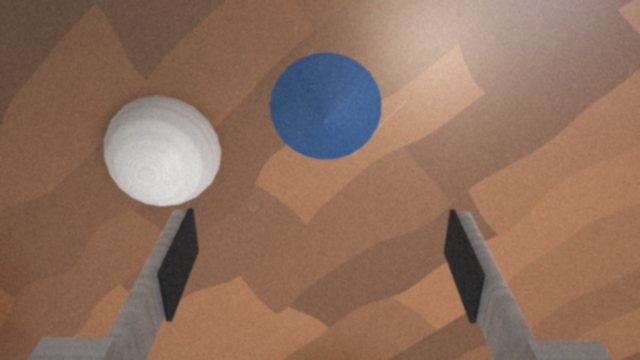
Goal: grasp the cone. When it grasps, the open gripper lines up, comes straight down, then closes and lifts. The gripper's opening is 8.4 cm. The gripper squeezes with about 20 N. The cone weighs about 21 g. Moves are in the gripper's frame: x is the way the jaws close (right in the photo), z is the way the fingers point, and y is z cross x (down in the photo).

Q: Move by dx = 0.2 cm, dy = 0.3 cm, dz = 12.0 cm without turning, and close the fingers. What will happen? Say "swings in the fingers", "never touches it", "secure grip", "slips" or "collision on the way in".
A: slips

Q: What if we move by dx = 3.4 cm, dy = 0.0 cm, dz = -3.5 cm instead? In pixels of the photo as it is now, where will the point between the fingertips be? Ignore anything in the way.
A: [443, 301]

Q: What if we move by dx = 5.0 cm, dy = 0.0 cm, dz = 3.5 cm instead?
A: [445, 182]
